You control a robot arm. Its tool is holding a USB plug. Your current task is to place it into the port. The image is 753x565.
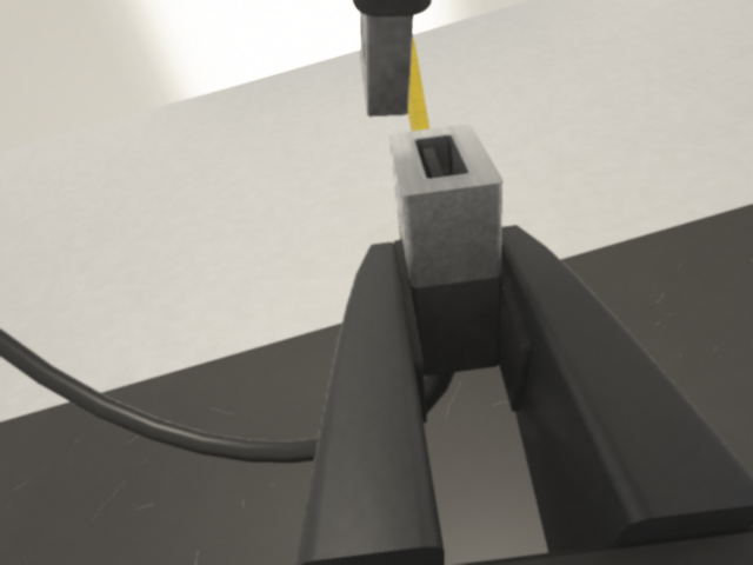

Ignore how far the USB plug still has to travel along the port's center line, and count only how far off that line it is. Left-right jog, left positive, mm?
-6.1 mm
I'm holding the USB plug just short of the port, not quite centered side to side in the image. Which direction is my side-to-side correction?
Rightward.
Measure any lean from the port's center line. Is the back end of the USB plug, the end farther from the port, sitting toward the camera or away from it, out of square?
Toward the camera
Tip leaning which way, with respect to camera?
Away from the camera.
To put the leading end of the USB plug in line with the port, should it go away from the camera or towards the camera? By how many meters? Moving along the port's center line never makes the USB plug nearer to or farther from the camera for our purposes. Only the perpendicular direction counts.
Away, 0.0009 m
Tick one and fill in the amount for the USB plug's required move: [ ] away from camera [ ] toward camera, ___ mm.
Away from camera, 0.9 mm
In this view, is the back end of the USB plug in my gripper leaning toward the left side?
No
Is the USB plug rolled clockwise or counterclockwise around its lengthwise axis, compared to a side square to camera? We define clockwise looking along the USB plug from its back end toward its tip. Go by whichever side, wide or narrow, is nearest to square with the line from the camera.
Counterclockwise
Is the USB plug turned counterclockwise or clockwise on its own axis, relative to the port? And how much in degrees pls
0°
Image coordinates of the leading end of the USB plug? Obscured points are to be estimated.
[382, 87]
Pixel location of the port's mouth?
[439, 155]
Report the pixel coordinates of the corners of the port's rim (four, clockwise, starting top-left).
[414, 140], [451, 134], [469, 173], [426, 179]
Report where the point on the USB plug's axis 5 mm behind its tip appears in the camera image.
[383, 44]
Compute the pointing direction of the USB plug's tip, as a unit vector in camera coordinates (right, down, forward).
[-0.01, 0.63, 0.78]
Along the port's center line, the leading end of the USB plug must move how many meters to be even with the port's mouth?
0.0095 m
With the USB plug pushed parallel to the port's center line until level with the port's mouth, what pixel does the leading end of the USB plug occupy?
[391, 163]
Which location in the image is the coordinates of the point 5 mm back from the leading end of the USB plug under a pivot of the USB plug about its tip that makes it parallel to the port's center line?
[377, 40]
